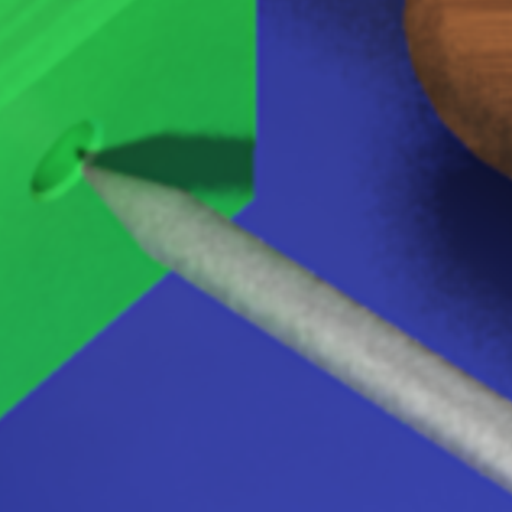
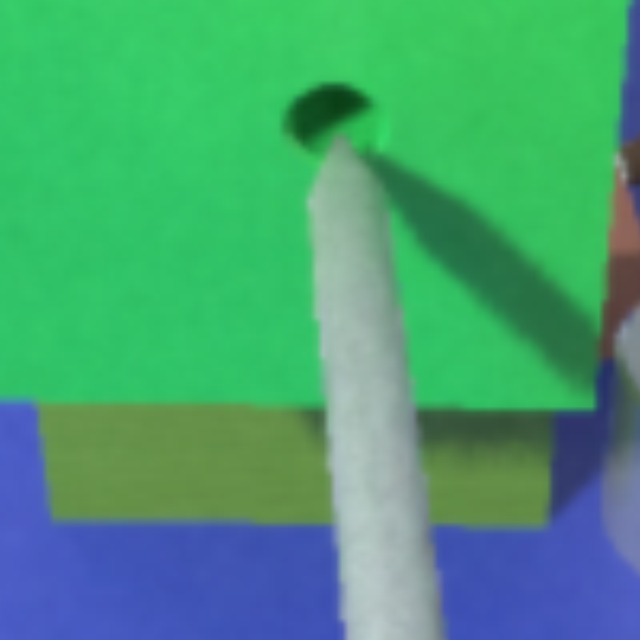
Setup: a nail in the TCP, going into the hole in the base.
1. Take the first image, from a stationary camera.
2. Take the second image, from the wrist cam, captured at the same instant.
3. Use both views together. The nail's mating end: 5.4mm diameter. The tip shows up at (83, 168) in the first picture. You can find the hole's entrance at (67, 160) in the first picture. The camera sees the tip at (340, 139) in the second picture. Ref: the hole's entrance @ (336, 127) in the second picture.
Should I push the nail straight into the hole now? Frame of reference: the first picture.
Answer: Not yet. Tilt the nail's back end 7° toward the bottom of the picture and 2° away from the viewer, pivoting on its tip. Then guide it straight in.
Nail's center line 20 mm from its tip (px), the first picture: (292, 304)
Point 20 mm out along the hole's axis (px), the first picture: (259, 324)
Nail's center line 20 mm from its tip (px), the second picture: (358, 302)
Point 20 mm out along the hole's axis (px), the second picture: (325, 308)
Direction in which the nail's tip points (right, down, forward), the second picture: [-0.08, -0.61, 0.79]
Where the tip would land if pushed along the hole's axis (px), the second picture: (341, 128)
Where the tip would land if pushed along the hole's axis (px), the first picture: (70, 157)

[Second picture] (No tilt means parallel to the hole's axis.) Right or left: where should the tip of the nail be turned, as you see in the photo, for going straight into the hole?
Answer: right

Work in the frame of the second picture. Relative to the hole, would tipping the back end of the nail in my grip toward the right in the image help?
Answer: No
